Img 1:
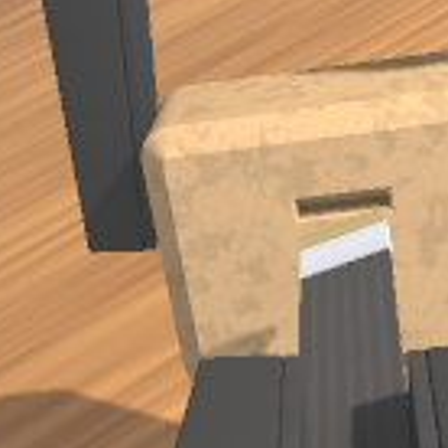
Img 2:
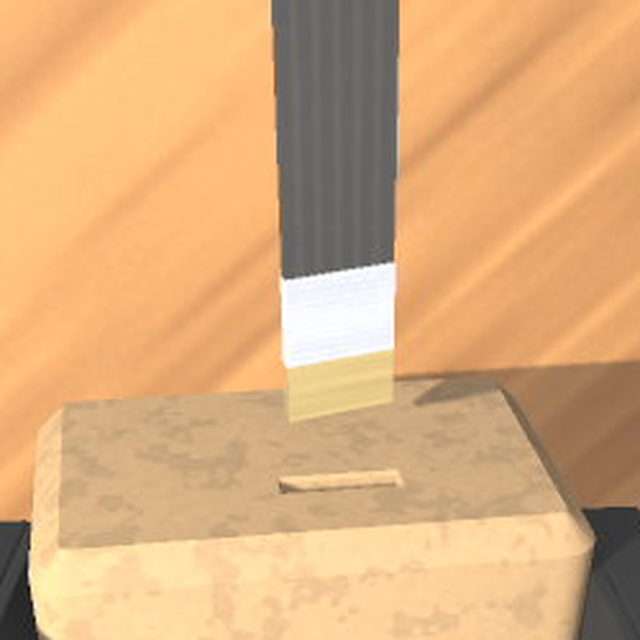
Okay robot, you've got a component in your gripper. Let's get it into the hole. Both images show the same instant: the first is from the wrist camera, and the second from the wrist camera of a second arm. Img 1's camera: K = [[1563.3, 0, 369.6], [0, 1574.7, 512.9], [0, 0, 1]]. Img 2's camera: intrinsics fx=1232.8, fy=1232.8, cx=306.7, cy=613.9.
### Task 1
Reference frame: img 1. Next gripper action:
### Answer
Twist the component 12 deg clockwise, as seen from its rear end. Then push it straight in.
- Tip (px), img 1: [343, 224]
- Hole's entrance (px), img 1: [342, 205]
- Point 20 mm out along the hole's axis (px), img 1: [339, 287]
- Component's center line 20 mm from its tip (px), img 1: [347, 314]
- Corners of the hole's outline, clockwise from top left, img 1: [295, 202], [388, 190], [390, 207], [298, 219]
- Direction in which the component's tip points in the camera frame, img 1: [-0.03, -0.49, 0.87]
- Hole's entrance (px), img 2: [340, 481]
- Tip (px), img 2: [339, 409]
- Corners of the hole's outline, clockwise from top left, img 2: [281, 479], [394, 471], [398, 483], [284, 491]
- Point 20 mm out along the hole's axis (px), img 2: [346, 205]
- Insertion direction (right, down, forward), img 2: [0.00, 0.79, 0.61]
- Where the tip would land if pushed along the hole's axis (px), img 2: [337, 483]
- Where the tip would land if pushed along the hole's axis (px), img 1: [344, 202]

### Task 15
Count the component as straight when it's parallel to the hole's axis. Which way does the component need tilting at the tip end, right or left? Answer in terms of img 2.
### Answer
Left

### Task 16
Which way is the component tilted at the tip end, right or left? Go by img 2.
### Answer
Right
